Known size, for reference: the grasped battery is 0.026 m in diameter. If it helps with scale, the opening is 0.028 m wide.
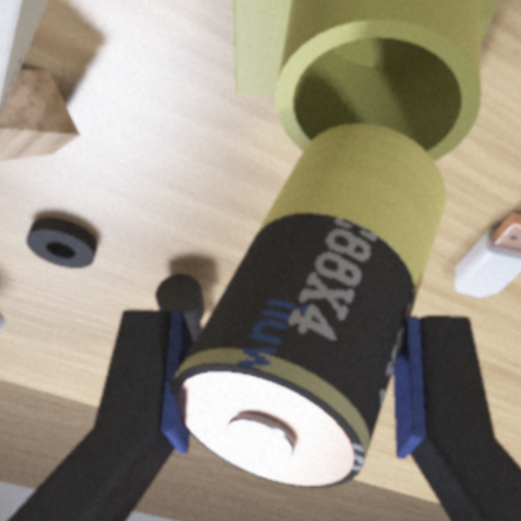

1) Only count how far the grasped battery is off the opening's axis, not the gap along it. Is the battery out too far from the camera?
Yes
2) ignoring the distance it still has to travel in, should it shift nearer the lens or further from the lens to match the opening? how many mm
nearer the lens, 6.6 mm
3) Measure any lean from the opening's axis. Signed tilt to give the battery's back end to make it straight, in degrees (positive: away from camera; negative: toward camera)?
+13°
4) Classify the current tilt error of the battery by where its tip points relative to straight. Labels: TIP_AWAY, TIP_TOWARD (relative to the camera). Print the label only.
TIP_AWAY
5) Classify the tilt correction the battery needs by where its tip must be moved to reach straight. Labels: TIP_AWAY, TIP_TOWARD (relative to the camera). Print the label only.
TIP_TOWARD
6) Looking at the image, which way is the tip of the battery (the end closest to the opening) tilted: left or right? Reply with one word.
right
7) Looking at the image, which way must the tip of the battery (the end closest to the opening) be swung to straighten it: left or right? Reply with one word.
left
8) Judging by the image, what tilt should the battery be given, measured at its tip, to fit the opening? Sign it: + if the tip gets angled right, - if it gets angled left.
-12°
